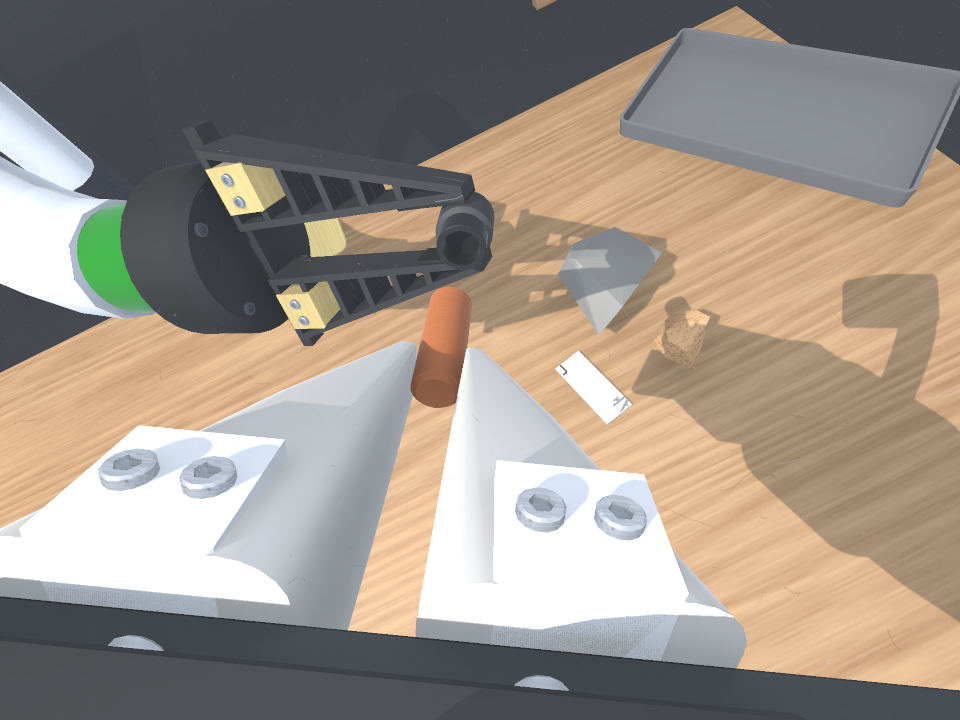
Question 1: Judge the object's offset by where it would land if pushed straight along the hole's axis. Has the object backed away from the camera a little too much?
Yes
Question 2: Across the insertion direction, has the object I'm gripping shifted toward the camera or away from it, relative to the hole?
It has shifted away from the camera.
